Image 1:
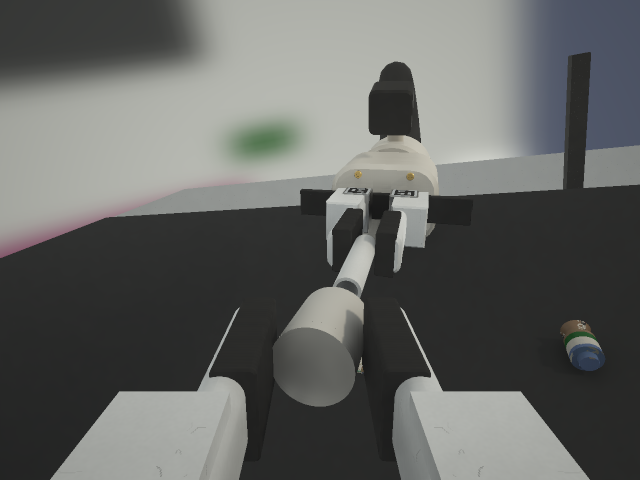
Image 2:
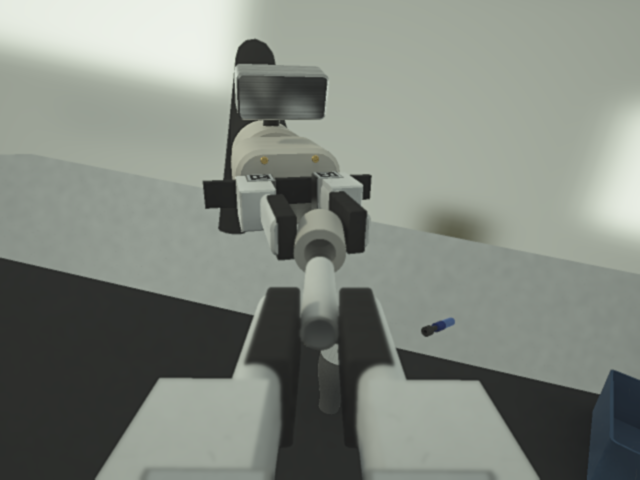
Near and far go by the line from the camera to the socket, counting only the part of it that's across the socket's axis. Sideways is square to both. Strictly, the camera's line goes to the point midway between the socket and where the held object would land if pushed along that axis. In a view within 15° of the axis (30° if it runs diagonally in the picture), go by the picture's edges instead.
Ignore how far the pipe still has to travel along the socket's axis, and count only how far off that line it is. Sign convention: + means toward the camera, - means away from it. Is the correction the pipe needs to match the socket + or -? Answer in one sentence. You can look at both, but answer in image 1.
The correction is -.
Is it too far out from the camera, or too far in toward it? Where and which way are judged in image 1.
Too far in toward the camera, 2 mm.
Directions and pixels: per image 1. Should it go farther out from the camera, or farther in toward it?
Farther out from the camera, 2 mm.
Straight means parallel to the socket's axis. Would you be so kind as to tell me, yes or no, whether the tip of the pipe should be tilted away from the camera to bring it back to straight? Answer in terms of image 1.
No
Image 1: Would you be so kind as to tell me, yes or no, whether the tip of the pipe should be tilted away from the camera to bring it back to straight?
No
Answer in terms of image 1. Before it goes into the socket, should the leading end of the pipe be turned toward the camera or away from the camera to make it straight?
toward
